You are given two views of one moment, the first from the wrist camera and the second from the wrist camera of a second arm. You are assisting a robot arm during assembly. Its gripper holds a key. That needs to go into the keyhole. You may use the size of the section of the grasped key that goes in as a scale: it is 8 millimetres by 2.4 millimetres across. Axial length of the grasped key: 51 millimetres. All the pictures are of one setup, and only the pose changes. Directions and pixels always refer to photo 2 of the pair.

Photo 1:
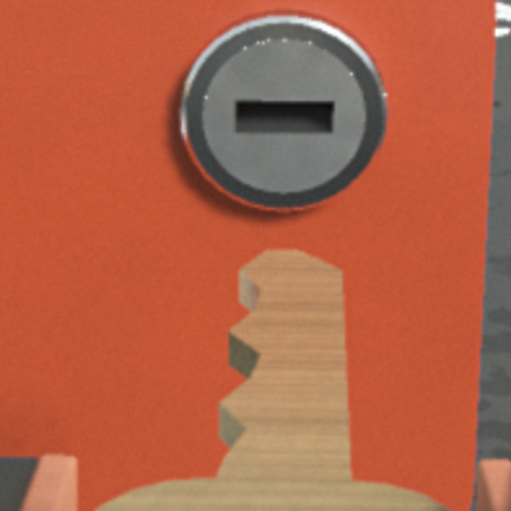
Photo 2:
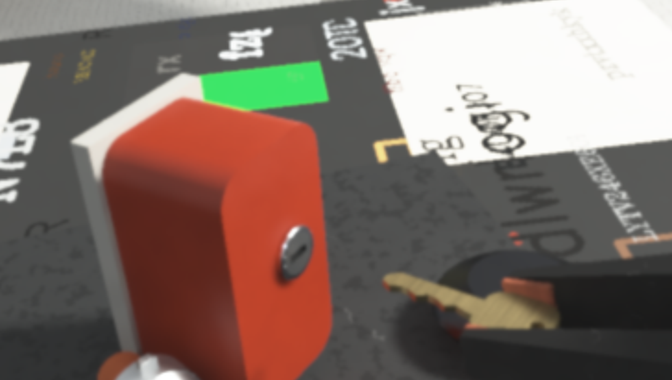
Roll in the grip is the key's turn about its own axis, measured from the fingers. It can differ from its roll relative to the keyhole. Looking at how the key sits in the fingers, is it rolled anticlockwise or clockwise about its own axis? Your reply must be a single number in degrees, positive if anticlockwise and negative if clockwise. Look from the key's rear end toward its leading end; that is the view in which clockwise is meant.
0.0
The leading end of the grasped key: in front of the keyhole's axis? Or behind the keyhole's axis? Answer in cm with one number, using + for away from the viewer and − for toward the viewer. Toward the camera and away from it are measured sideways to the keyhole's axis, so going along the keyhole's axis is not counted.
-0.01
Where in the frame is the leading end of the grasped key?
(385, 280)

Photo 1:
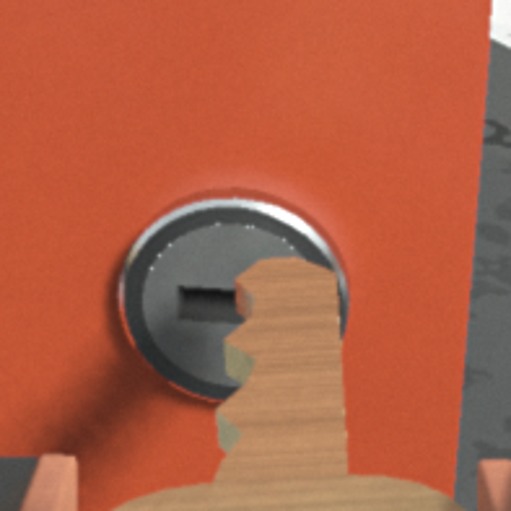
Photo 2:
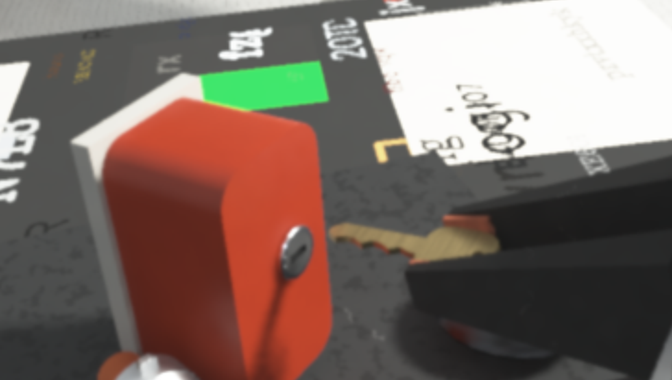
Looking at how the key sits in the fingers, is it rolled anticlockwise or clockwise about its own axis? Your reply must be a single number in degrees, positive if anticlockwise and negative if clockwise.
4.7
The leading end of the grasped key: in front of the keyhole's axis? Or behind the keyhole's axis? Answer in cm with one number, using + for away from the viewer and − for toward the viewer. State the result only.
-0.23
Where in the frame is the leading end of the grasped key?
(331, 232)

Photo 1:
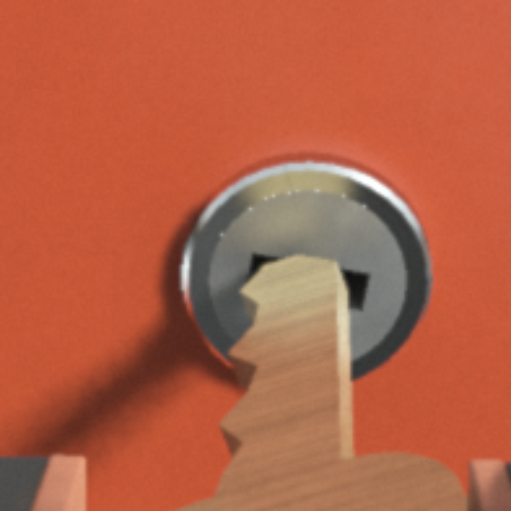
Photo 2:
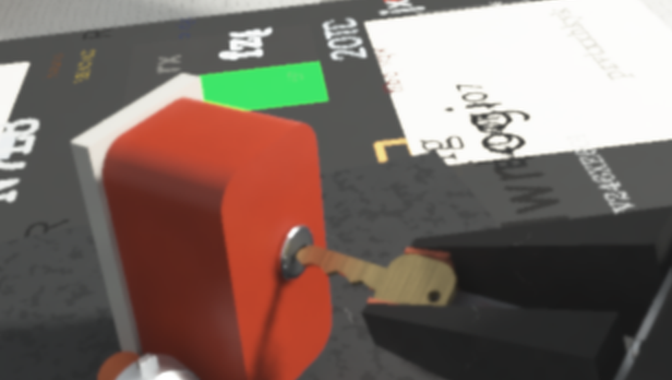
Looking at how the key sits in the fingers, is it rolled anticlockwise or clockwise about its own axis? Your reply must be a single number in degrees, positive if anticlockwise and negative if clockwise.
19.6
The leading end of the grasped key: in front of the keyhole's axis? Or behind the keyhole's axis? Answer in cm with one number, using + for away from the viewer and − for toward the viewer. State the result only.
-0.19
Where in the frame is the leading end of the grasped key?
(299, 255)

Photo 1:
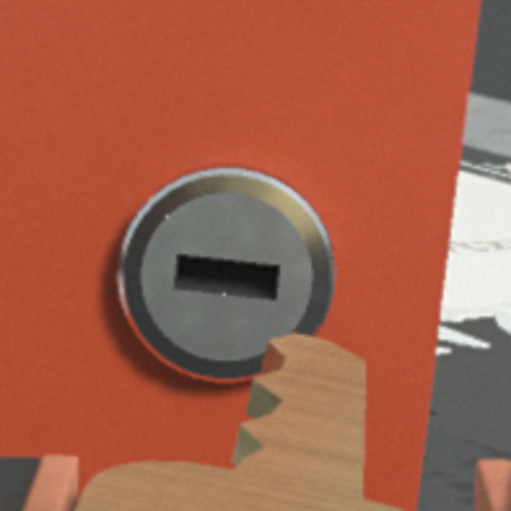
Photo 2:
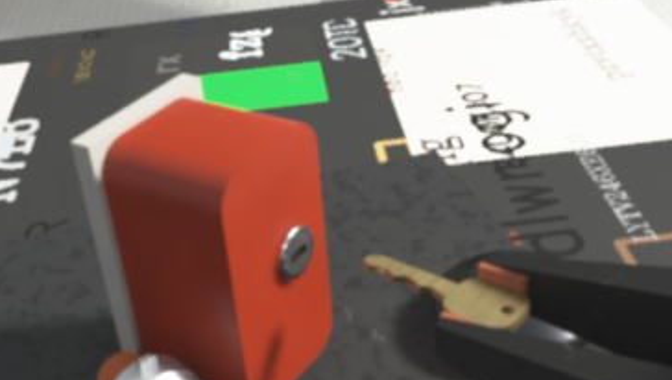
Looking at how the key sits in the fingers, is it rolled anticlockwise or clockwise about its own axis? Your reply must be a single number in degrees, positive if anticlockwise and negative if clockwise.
-11.2
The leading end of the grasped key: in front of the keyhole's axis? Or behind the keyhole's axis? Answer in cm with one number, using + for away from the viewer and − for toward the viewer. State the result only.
0.48
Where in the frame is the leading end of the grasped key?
(366, 260)

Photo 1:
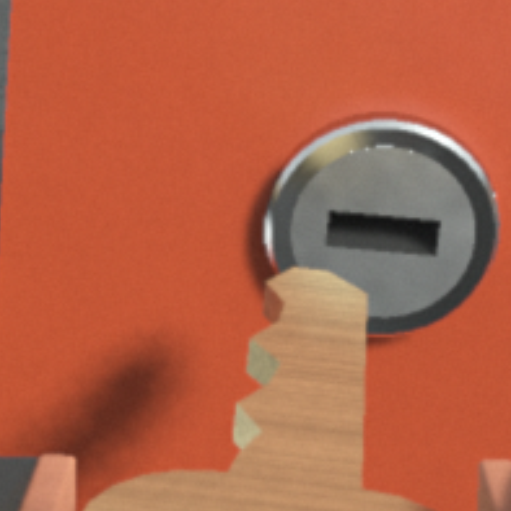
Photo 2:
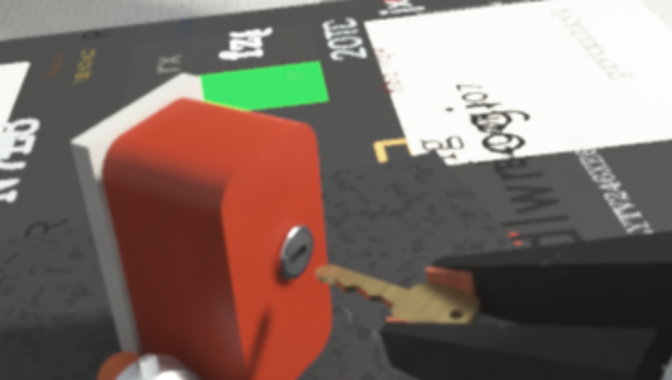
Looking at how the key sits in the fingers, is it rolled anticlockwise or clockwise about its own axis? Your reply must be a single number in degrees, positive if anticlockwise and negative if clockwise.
-5.2
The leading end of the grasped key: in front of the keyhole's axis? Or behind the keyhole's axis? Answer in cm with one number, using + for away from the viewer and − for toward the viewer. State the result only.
-0.44
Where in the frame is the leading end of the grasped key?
(317, 271)
